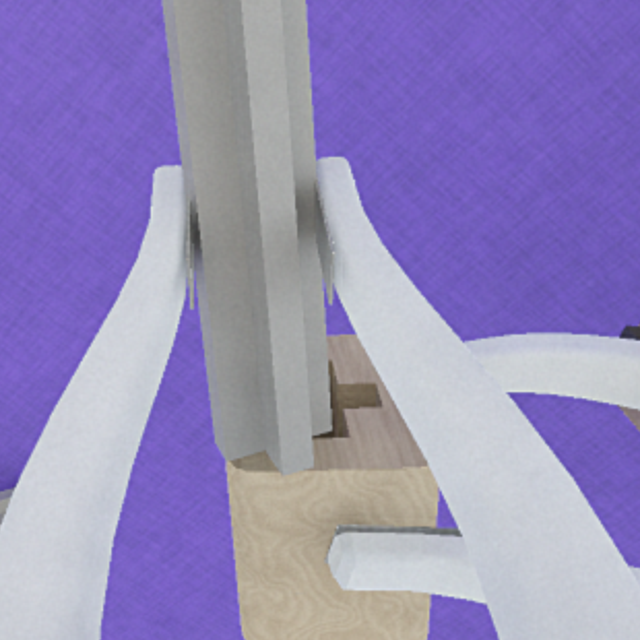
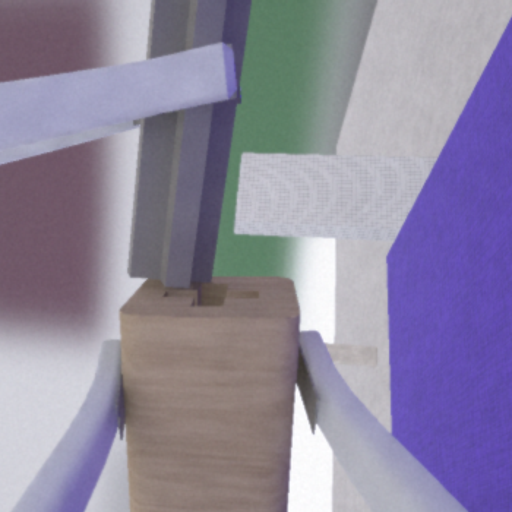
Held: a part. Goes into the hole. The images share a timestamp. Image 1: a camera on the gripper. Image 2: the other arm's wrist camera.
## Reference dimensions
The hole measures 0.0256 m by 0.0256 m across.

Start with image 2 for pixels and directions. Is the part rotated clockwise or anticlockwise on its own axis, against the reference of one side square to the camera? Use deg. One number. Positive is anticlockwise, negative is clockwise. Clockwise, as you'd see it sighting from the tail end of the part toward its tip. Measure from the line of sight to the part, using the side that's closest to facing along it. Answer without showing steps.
12
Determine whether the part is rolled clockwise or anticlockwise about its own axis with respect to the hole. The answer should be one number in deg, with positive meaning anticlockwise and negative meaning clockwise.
20
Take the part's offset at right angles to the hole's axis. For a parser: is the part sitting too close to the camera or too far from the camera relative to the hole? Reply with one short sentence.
It is too far from the camera.
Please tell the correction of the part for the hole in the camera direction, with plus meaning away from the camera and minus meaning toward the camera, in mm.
-13.9 mm
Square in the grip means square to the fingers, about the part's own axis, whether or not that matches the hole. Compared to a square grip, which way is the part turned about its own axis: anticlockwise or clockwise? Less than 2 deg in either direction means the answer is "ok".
Anticlockwise
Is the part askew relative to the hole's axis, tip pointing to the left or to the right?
Left
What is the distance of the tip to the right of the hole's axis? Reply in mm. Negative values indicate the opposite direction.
-11.9
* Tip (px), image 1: x=273, y=436
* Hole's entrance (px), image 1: x=322, y=396
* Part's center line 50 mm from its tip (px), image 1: x=253, y=222
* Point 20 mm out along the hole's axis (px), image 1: x=321, y=327
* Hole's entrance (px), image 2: x=211, y=294
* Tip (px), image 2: x=168, y=277
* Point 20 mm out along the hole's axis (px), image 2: x=211, y=219
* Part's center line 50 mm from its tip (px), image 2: x=190, y=93
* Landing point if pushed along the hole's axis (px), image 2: x=169, y=283
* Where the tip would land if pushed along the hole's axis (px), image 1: x=273, y=442
